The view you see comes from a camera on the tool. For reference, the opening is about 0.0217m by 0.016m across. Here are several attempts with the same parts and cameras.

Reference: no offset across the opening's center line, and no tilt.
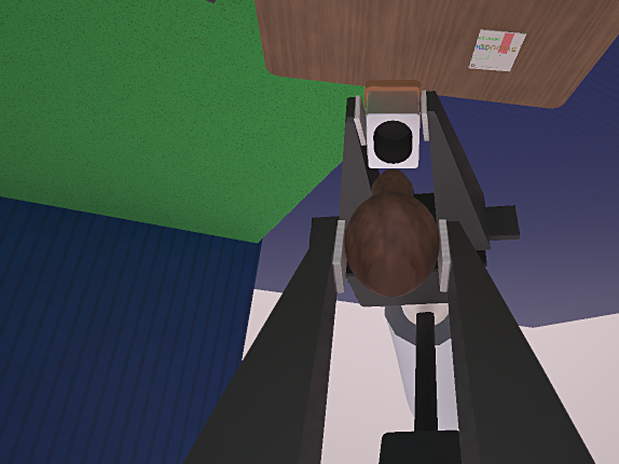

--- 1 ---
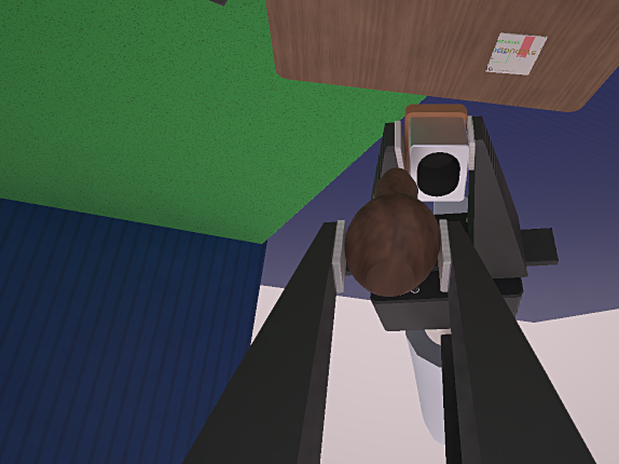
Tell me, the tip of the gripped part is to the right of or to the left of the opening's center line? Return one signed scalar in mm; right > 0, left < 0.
-15.7

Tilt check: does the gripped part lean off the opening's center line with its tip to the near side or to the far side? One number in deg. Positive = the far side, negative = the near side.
-1

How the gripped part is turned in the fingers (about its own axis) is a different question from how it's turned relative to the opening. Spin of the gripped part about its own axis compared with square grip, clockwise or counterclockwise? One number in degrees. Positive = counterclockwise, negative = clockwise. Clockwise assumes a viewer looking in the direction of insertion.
-12

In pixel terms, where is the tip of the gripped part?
(395, 181)

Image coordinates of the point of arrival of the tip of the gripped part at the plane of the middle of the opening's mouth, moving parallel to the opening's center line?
(395, 175)

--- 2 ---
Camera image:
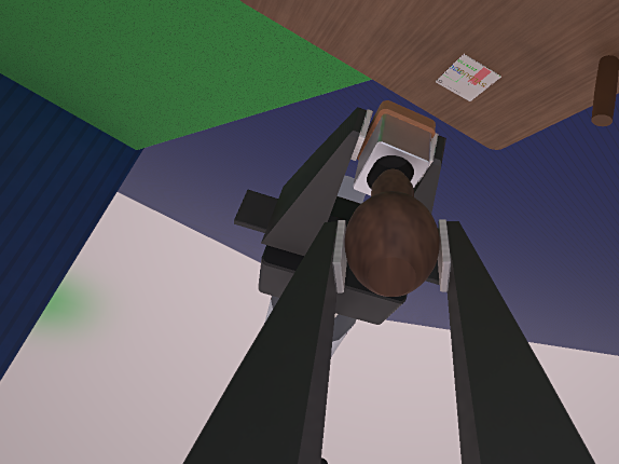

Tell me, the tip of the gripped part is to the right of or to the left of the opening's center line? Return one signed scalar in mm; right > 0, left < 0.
1.3

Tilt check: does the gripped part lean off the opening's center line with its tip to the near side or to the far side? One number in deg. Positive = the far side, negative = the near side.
3

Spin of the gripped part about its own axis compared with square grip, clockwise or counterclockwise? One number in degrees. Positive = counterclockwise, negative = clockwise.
0

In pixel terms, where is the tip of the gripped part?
(392, 183)

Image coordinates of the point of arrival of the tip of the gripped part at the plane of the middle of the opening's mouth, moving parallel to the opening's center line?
(394, 170)

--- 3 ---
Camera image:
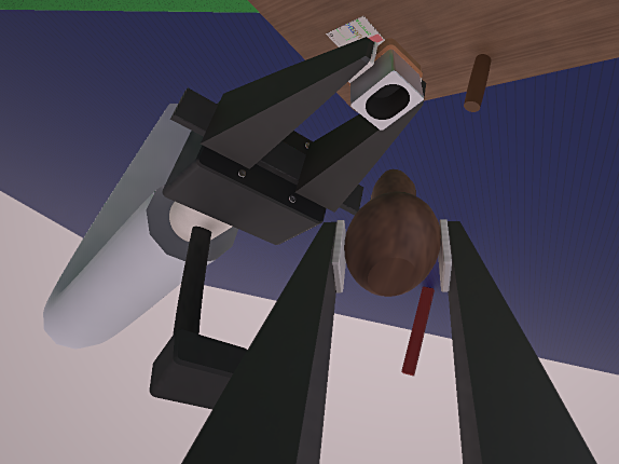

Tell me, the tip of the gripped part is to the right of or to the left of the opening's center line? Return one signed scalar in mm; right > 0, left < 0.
-1.2

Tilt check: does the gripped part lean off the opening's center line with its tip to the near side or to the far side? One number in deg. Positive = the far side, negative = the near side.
6

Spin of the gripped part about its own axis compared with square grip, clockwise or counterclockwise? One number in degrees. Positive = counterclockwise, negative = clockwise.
-15

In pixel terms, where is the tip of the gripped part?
(392, 183)

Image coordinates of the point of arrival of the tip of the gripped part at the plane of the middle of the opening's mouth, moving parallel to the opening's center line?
(384, 95)

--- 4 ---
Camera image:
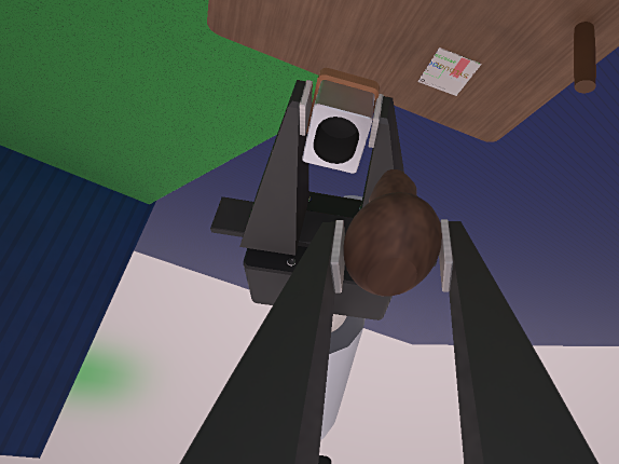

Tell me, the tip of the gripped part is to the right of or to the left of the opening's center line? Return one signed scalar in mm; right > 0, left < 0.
22.5

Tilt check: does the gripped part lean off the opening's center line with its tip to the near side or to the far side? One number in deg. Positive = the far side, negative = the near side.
0

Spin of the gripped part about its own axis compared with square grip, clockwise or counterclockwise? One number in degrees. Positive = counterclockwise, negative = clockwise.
-22

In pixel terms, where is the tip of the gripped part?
(392, 183)

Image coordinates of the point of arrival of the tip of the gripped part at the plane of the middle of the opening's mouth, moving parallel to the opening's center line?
(393, 163)

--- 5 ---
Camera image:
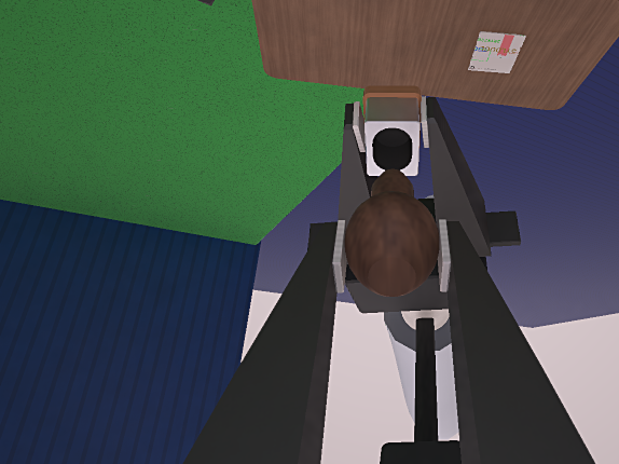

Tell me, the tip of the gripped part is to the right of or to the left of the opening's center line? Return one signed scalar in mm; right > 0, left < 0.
0.2

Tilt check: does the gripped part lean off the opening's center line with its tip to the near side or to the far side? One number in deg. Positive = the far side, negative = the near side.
0

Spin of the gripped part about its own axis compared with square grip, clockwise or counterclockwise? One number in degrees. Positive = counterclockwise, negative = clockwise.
0

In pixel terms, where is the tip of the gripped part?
(392, 183)

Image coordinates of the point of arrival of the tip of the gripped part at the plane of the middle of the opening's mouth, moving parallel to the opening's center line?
(392, 149)

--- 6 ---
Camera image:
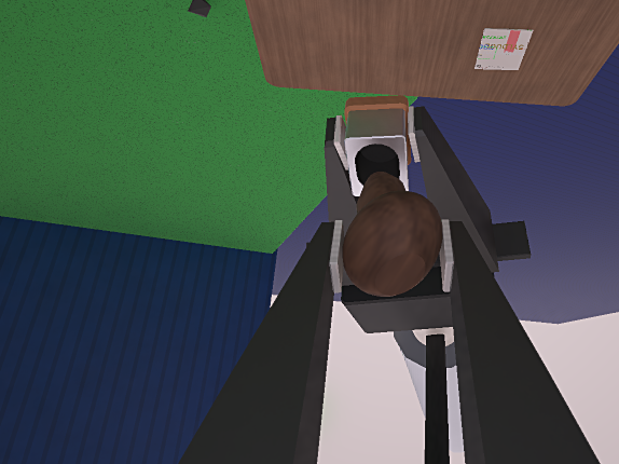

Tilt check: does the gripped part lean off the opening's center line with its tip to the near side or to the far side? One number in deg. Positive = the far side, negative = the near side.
3

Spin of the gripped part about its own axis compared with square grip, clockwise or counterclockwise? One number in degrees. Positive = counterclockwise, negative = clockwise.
-27

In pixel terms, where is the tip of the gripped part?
(377, 185)

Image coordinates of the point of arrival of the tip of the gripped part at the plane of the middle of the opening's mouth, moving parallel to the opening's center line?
(377, 181)
